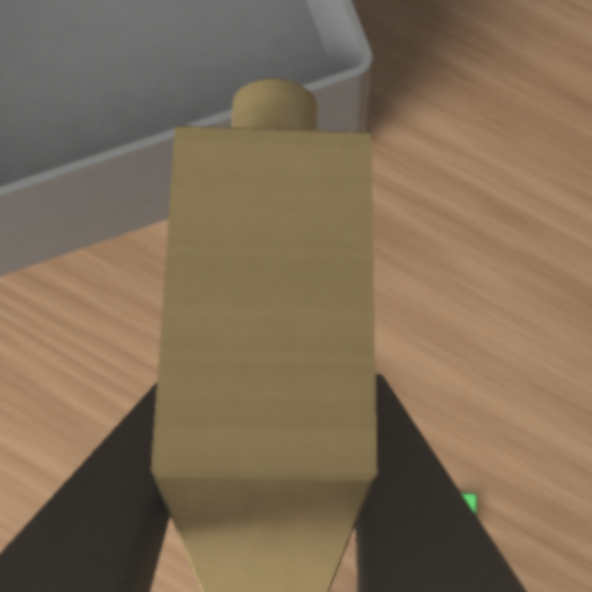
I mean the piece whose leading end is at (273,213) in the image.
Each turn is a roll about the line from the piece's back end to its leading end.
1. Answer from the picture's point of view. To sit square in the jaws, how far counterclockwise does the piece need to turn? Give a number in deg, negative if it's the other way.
4
